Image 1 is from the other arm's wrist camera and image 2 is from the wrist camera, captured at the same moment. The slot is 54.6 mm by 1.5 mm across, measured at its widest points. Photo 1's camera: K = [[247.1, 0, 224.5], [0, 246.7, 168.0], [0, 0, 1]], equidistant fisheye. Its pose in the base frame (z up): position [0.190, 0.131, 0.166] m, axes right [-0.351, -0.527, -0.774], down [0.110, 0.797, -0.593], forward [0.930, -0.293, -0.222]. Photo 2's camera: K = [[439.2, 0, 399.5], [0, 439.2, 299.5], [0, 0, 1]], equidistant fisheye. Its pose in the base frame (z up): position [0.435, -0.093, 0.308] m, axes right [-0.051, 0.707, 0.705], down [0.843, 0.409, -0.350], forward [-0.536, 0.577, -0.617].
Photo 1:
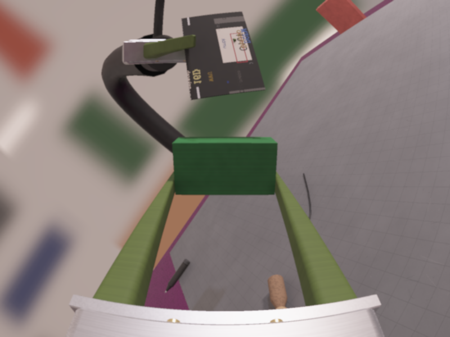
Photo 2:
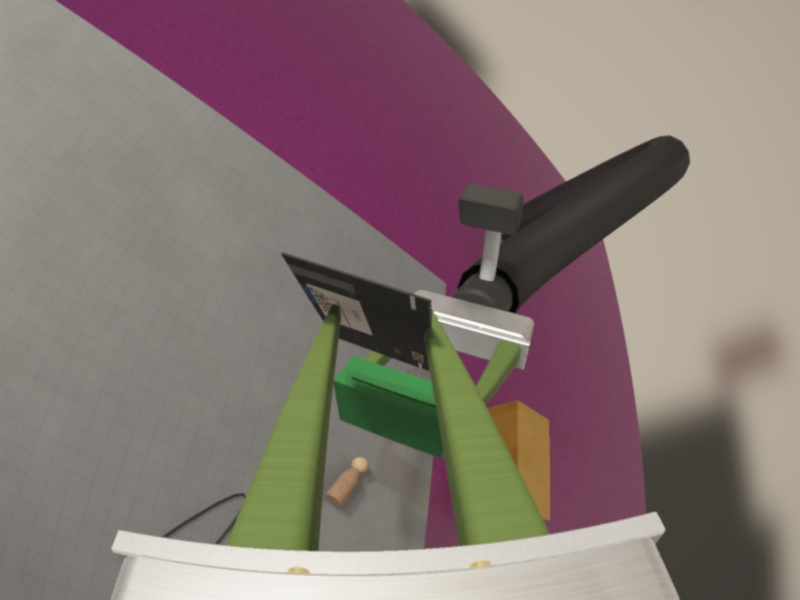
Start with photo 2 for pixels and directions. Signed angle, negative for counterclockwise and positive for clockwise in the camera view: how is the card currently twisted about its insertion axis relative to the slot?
-3.0°
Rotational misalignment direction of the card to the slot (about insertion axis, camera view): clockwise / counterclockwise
counterclockwise
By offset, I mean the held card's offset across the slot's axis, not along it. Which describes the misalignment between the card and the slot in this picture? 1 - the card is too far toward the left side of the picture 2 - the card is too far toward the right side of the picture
1
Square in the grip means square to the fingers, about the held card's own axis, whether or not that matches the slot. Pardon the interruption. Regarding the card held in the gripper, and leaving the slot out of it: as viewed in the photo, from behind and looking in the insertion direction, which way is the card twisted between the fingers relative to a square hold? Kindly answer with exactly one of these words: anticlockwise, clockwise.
clockwise
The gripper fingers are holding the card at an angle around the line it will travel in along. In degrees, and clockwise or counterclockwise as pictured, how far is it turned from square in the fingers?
23.7 degrees, clockwise
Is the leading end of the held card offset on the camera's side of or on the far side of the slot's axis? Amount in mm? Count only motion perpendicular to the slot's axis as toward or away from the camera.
Camera's side, 1.3 mm
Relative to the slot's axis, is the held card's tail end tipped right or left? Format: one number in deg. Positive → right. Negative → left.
-5.0
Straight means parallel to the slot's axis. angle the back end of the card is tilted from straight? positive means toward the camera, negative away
+30.1°
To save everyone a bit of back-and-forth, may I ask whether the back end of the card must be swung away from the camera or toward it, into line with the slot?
Away
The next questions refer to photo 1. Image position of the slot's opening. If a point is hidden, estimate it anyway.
(222, 138)
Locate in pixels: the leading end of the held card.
(228, 94)
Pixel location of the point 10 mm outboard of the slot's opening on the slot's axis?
(222, 124)
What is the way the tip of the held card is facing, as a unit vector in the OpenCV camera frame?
[0.16, 0.96, -0.21]
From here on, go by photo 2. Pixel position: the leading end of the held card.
(381, 353)
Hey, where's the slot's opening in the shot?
(394, 392)
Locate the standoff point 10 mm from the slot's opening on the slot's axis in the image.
(393, 380)
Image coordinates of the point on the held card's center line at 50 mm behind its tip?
(367, 316)
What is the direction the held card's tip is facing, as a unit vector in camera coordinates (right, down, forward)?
[0.07, 0.41, 0.91]
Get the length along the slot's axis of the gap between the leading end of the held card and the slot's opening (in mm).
30.9 mm
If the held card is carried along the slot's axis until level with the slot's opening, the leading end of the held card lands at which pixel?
(384, 394)
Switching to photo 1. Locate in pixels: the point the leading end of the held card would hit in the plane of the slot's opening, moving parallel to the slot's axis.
(228, 137)
